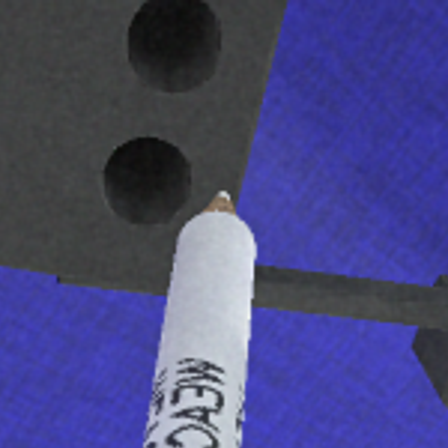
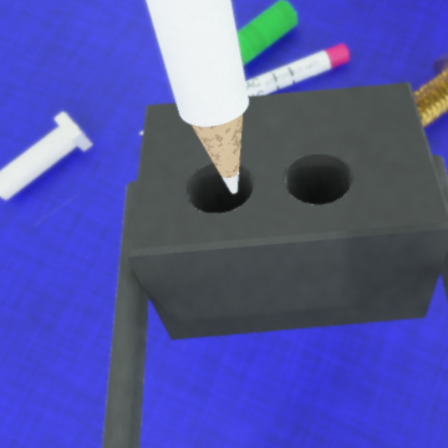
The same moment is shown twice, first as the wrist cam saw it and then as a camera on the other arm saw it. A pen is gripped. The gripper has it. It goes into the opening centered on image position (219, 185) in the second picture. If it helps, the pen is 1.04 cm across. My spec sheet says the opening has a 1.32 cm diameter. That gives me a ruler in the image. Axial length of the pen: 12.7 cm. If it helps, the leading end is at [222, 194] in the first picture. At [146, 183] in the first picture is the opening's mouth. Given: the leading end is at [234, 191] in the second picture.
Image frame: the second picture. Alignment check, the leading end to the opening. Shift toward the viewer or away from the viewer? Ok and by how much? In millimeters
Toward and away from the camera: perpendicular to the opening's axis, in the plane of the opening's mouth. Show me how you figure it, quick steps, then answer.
The second picture: leading end at [234, 191], opening at [219, 185]
The first picture: leading end at [222, 194], opening at [146, 183]
Let g be the gap along the axis, d the offset away from the second picture's camera, and s the offset to the right in the second picture
s ≈ 2.4 mm
In the second picture it looks -1.4 mm out along the axis: 0.66 g + 0.75 d - 0.01 s = -1.4
In the first picture it looks 10.5 mm across the axis (right is positive): -0.99 d + 0.15 s = 10.5
Solving: g = 9.6 mm, d = -10.2 mm
Answer: Away, 10.2 mm
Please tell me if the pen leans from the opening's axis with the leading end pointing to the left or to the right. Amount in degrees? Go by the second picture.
Right, 1°
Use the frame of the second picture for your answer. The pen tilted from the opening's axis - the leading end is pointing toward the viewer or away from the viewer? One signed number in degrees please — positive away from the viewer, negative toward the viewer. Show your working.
Leading end at [234, 191]
30 mm back along its center line: [195, 25]
If it were straight, that would be at [203, 41]
The difference has a component of 18.8 px away from the viewer
At about 4.52 px/mm, that's 18.8 / 4.52 = 4.2 mm
Its tail end leans asin(4.2 / 30) = 8° that way, so its leading end points toward the viewer
Answer: -8
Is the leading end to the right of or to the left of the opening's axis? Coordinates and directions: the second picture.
Right
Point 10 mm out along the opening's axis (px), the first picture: [149, 211]
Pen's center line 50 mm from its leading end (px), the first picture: [200, 376]
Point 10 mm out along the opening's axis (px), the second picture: [211, 150]
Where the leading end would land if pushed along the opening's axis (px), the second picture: [240, 223]
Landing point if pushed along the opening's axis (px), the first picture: [216, 167]
